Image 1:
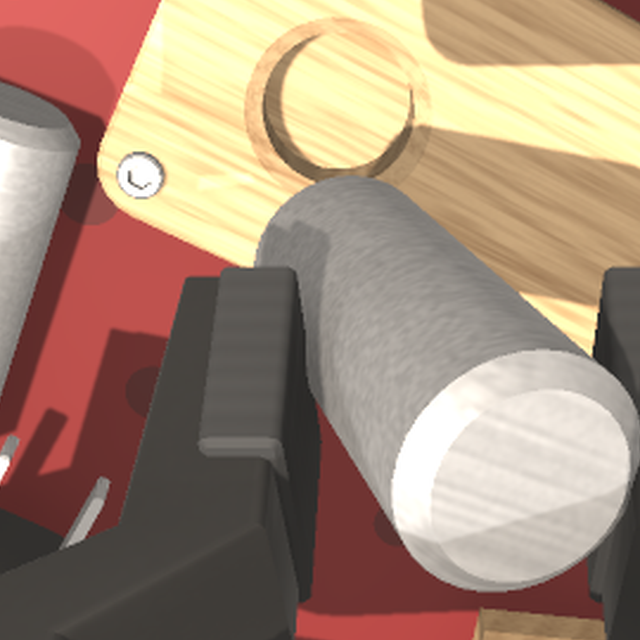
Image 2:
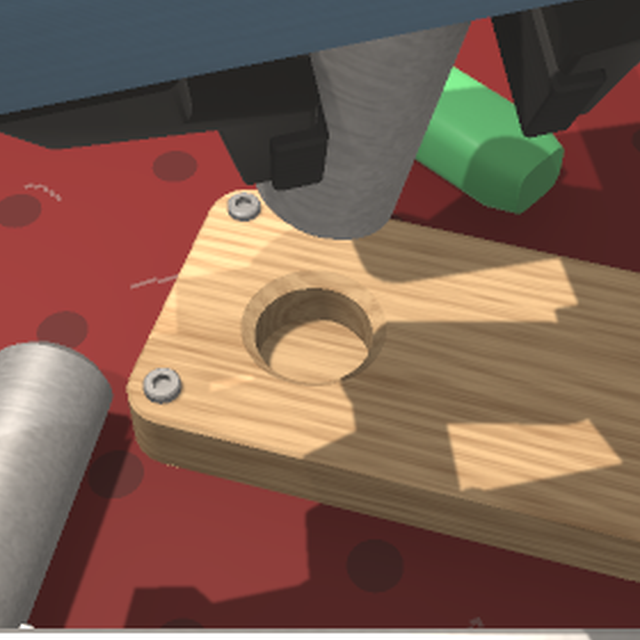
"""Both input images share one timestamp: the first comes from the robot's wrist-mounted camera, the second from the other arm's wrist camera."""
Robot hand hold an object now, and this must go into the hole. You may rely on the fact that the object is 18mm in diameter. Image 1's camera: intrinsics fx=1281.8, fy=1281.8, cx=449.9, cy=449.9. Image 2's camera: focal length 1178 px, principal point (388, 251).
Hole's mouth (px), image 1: (339, 114)
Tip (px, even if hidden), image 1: (341, 262)
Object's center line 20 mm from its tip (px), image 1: (404, 337)
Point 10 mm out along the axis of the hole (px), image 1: (340, 135)
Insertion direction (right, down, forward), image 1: [-0.09, -0.45, 0.89]
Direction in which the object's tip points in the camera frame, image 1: [-0.33, -0.43, 0.84]
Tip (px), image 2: (321, 198)
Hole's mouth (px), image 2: (314, 325)
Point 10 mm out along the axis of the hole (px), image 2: (314, 284)
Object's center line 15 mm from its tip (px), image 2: (353, 108)
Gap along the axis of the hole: 34.8 mm
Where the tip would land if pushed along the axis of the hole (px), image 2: (319, 360)
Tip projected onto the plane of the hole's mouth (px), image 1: (336, 168)
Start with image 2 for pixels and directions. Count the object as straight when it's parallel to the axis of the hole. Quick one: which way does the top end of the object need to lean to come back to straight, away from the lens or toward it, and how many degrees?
Toward the lens, 3°
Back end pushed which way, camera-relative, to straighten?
Toward the camera.
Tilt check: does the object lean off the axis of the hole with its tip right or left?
Left
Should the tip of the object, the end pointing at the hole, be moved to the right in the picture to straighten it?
Yes
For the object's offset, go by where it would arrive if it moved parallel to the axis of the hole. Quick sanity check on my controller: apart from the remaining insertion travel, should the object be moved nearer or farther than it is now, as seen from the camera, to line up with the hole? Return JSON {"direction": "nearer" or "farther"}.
{"direction": "farther"}
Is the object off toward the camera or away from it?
toward
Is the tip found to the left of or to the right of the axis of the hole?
Right
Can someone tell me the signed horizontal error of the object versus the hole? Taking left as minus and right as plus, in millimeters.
+0.8 mm
